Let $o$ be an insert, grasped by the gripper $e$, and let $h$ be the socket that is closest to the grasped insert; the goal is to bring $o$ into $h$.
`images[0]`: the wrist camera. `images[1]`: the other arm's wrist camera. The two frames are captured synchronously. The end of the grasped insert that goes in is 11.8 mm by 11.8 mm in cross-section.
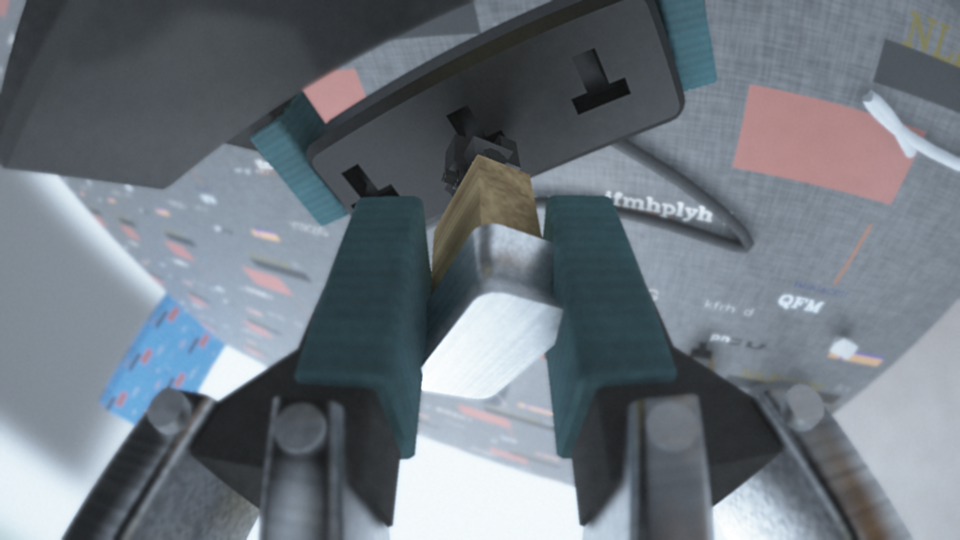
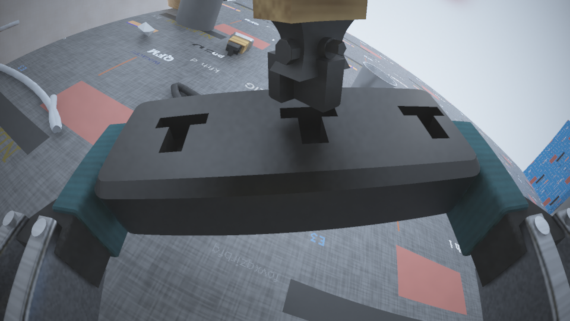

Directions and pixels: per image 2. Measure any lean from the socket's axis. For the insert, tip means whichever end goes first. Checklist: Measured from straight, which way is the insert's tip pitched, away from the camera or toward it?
The tip is pitched 7.4° toward the camera.

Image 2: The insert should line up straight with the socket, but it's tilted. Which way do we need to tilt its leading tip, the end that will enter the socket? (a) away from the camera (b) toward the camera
a

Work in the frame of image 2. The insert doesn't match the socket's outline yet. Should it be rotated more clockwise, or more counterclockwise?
It should be rotated more clockwise.

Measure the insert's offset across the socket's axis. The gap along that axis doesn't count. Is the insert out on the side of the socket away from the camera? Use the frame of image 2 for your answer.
Yes

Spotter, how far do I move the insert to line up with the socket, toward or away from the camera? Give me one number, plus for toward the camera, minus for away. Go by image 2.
+2.6 mm
